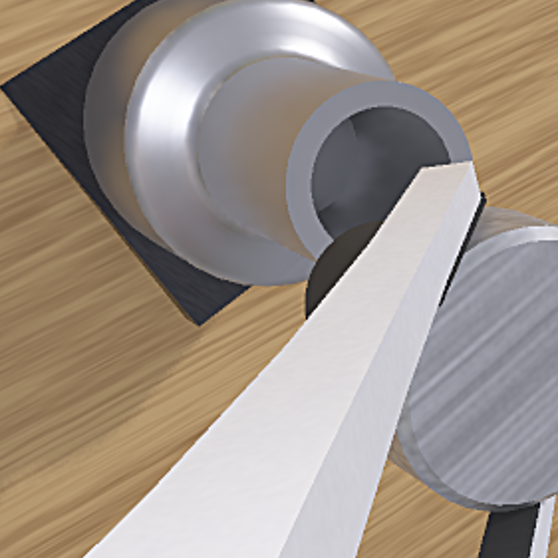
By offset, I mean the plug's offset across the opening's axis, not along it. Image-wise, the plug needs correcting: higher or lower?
Higher

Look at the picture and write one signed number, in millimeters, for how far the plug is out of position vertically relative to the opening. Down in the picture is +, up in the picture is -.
+12 mm

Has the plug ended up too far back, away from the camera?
No

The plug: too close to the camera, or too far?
Too close
